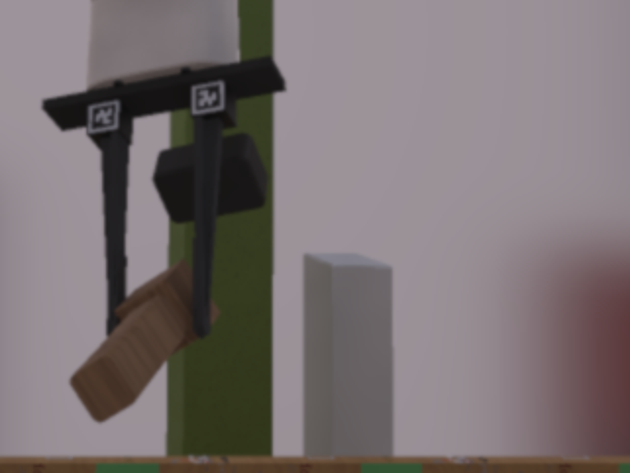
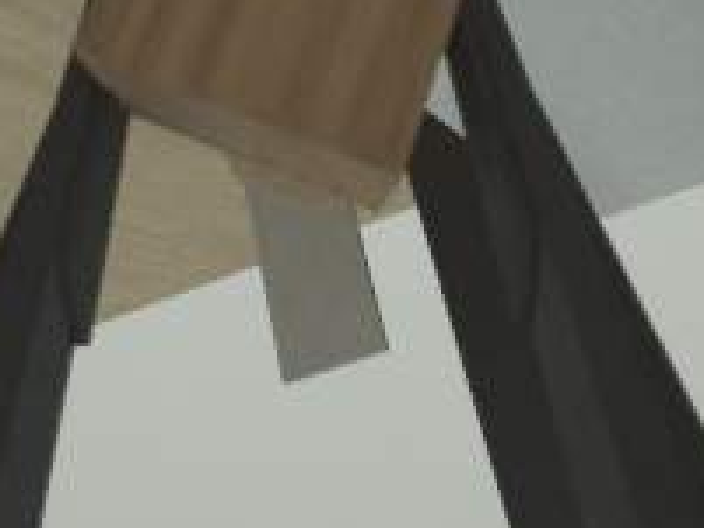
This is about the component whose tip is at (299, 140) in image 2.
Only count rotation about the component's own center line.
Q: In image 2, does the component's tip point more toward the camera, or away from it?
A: away
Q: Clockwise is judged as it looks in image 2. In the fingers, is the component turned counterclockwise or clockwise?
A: clockwise
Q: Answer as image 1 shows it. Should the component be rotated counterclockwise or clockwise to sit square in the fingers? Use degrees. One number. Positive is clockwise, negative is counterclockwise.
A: +23.3
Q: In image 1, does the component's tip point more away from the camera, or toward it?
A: toward
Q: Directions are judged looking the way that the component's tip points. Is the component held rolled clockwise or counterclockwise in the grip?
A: clockwise
